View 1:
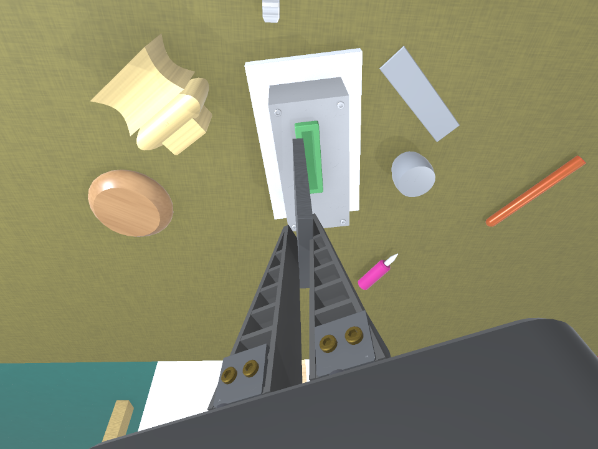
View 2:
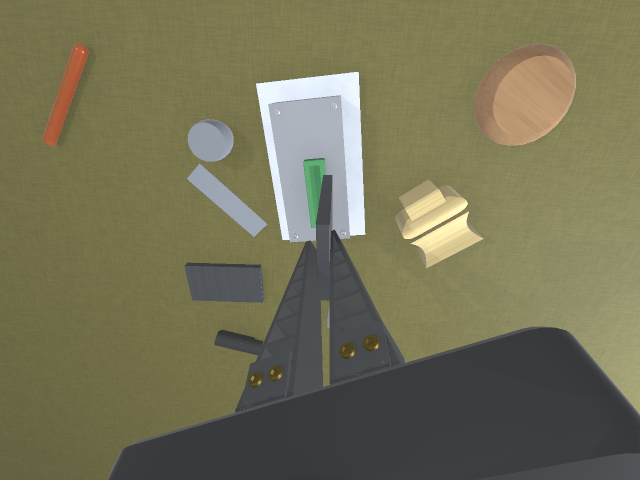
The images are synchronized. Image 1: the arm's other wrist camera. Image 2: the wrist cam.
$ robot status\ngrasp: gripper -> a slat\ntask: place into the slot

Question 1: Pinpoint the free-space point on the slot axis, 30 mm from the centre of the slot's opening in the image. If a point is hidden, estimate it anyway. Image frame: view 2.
(314, 209)
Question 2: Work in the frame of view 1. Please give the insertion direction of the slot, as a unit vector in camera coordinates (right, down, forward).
[-0.04, -0.65, 0.76]
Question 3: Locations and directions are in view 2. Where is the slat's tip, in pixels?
(328, 205)
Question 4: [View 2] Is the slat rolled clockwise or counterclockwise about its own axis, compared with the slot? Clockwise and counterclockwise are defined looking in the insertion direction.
clockwise
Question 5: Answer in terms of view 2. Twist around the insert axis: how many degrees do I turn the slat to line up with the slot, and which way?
5°, counterclockwise
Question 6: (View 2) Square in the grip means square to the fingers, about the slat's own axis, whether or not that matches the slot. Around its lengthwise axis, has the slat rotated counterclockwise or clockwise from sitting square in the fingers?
clockwise
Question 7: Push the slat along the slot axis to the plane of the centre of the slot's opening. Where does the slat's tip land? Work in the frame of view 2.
(328, 198)
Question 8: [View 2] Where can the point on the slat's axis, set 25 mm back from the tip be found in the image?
(327, 219)
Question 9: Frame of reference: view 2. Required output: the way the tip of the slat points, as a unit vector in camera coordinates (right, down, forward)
[0.05, -0.47, 0.88]
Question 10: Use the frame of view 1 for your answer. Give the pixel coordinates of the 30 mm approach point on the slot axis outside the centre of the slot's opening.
(313, 186)
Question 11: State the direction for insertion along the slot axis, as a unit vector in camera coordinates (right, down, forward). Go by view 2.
[0.05, -0.44, 0.90]
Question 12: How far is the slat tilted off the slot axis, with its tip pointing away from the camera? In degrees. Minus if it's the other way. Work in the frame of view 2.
-2
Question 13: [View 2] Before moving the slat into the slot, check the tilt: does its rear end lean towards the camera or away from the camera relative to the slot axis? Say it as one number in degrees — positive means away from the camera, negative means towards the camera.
+2
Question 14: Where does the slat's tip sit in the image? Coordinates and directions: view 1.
(298, 170)
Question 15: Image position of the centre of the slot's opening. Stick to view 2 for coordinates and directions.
(317, 195)
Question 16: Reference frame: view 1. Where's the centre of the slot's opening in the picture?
(310, 162)
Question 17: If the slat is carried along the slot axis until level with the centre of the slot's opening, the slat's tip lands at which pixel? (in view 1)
(297, 159)
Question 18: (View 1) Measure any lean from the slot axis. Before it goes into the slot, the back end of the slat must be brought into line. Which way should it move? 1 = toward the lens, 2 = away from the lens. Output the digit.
2
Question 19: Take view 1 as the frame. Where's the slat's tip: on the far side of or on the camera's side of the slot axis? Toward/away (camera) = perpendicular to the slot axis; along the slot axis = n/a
camera's side
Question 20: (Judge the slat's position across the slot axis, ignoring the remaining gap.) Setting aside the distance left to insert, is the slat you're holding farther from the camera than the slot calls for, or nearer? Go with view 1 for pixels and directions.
Nearer
